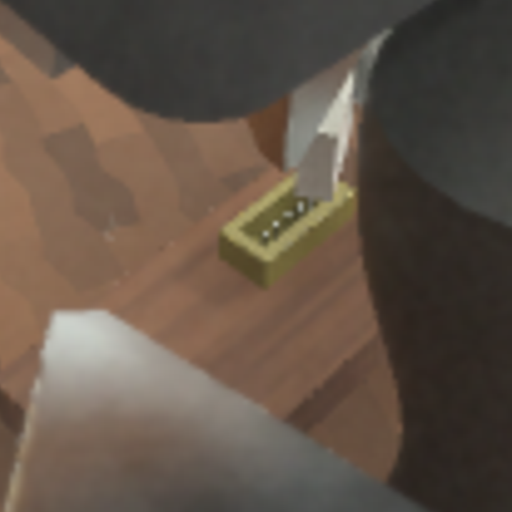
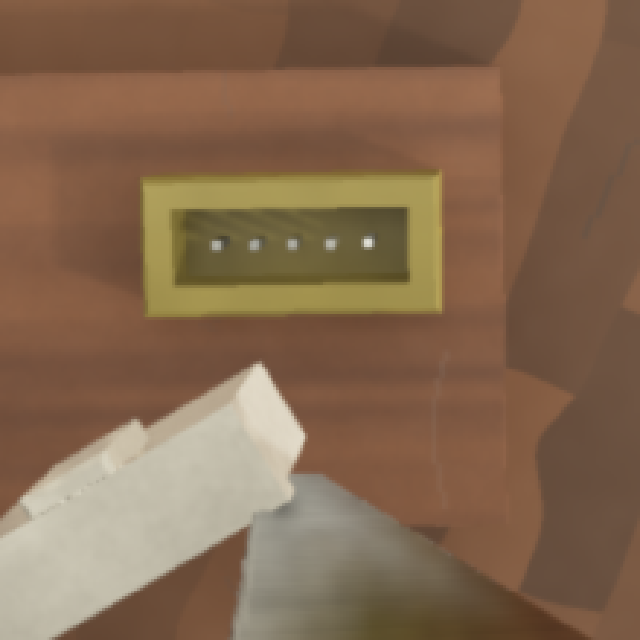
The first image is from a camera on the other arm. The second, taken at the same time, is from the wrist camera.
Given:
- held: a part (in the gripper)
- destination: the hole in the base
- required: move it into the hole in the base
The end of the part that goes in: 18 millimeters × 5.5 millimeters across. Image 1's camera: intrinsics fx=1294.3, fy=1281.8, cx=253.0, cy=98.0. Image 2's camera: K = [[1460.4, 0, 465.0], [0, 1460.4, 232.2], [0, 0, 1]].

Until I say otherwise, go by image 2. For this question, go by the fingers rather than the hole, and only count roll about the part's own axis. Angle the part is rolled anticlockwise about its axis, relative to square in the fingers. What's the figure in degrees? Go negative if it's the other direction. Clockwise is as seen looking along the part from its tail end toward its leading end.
29
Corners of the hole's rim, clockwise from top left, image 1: (238, 229), (310, 173), (336, 190), (264, 248)
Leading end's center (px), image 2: (160, 470)
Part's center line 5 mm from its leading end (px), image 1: (326, 135)
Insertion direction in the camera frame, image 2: [0.00, -0.10, 0.99]

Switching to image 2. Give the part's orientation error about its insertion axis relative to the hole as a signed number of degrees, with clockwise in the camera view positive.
-30°

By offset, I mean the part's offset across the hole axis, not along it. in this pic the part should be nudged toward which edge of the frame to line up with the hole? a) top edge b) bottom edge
a
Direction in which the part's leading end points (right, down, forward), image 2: [0.00, -0.10, 0.99]
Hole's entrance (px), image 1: (288, 209)
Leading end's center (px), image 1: (324, 158)
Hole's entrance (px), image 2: (290, 246)
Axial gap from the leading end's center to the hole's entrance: 23.9 mm
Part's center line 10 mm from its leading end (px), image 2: (122, 518)
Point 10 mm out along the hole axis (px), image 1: (290, 168)
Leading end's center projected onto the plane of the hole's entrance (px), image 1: (317, 261)
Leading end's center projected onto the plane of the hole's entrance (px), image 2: (223, 390)
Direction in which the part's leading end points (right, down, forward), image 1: [-0.01, 0.74, 0.67]
